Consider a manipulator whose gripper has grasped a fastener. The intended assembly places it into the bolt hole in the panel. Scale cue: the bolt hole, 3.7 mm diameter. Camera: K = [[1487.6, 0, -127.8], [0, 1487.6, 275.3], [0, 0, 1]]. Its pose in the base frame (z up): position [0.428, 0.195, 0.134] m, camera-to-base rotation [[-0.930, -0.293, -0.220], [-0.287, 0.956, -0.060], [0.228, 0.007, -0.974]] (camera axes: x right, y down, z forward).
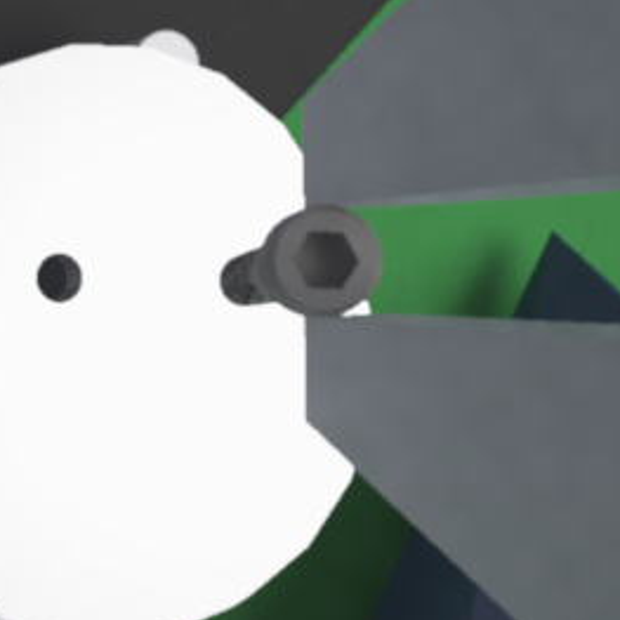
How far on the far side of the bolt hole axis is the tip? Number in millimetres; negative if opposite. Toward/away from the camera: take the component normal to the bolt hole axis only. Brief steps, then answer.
Tip at [244, 280], bolt hole at [59, 278]
Gap along the axis ≈ 24.7 mm
Pushed straight in, it lands at [79, 277]
Its miss has a component of 20.0 px further from the camera
Scale that way ≈ 13.42 px/mm
Offset = 20.0 / 13.42 = 1.5 mm
Answer: 1.5

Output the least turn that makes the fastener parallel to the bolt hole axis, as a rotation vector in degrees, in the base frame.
[2, -18, 0]

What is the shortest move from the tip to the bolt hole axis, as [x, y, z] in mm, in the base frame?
[1.4, 0.5, 0.0]

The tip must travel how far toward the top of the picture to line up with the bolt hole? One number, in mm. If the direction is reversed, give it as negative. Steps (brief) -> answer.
Tip at [244, 280], bolt hole at [59, 278]
Gap along the axis ≈ 24.7 mm
Pushed straight in, it lands at [79, 277]
Its miss has a component of 1.3 px toward the top of the picture
Scale that way ≈ 14.22 px/mm
Offset = 1.3 / 14.22 = 0.1 mm
Answer: -0.1

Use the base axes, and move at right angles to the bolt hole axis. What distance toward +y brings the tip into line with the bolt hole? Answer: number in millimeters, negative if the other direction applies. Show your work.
Move toward the bottom of the picture ≈ 0.1 mm, along [-0.27, 0.96, 0.00]
Move further from the camera ≈ -1.5 mm, along [-0.96, -0.27, 0.00]
y: 0.1 × 0.96 + -1.5 × -0.27 = 0.5 mm
Answer: 0.5

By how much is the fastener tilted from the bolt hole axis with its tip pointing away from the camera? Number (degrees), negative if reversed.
18

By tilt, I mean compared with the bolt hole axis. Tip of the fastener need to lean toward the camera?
Yes

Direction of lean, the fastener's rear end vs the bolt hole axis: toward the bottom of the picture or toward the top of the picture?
Up

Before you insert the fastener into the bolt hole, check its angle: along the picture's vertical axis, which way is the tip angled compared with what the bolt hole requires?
Down

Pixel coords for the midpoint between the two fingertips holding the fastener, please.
[338, 260]

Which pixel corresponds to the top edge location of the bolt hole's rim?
[60, 251]

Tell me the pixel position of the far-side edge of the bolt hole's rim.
[84, 278]

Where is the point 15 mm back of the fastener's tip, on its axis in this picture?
[299, 266]

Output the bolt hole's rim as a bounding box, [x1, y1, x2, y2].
[34, 252, 83, 303]

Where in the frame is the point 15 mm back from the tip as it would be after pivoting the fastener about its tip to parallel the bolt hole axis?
[403, 284]
